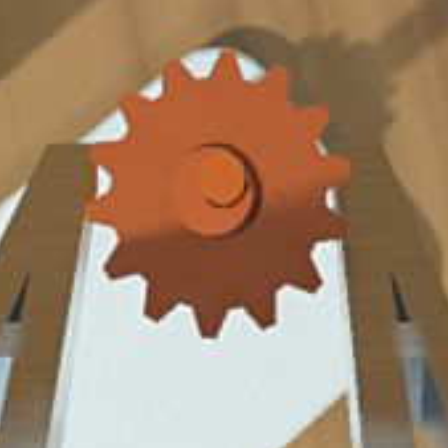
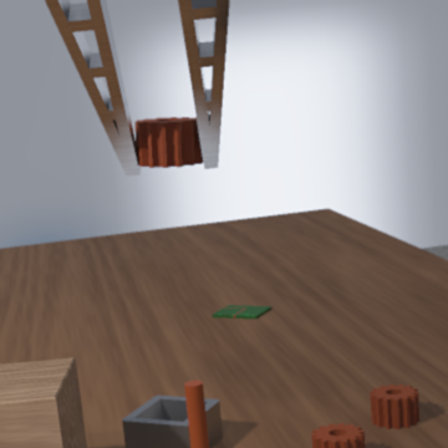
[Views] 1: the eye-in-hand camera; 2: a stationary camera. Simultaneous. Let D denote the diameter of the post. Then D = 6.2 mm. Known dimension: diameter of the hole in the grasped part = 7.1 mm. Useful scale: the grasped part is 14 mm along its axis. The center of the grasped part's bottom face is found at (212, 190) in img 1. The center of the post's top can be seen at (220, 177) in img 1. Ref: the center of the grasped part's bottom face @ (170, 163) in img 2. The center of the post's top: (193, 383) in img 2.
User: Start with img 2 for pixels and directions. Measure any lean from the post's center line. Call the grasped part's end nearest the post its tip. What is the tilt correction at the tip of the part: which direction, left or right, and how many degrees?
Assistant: Right, 3°
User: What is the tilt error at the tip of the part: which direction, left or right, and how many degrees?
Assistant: Left, 3°
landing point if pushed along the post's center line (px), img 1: (222, 200)
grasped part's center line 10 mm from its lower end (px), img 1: (216, 190)
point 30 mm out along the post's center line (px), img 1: (217, 170)
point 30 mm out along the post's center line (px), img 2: (184, 296)
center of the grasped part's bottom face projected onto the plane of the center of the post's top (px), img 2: (193, 385)
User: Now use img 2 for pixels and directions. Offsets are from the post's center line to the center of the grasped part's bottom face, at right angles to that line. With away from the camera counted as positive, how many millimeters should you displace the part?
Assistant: 3 mm
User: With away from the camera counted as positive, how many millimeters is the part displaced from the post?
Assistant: -3 mm
